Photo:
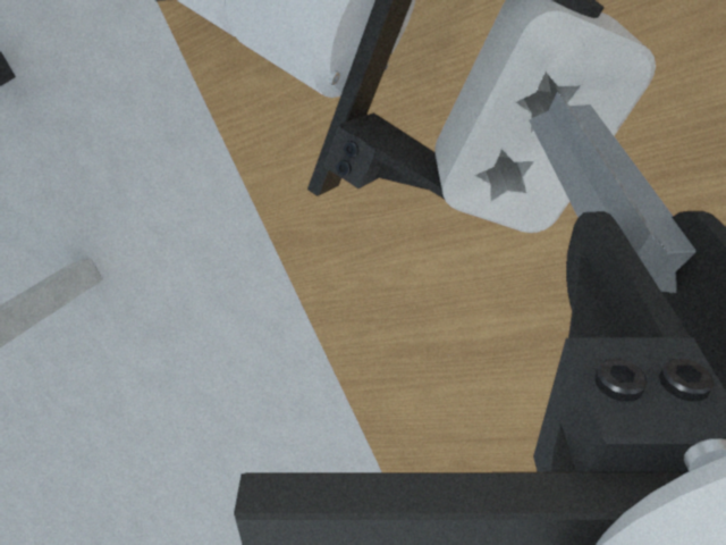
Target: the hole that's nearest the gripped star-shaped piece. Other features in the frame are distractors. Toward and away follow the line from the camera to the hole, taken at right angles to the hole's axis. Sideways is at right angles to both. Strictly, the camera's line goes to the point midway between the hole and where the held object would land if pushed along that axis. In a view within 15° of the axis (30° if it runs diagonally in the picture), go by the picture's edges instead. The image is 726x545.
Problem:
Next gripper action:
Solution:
It's lined up and straight, so push it straight in.
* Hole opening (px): (548, 103)
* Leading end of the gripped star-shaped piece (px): (559, 120)
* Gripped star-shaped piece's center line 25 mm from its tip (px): (586, 164)
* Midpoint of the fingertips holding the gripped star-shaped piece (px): (622, 238)
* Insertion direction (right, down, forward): [0.01, -0.62, 0.79]
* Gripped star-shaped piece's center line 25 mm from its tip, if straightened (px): (586, 164)
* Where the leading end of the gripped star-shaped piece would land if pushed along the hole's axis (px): (549, 104)
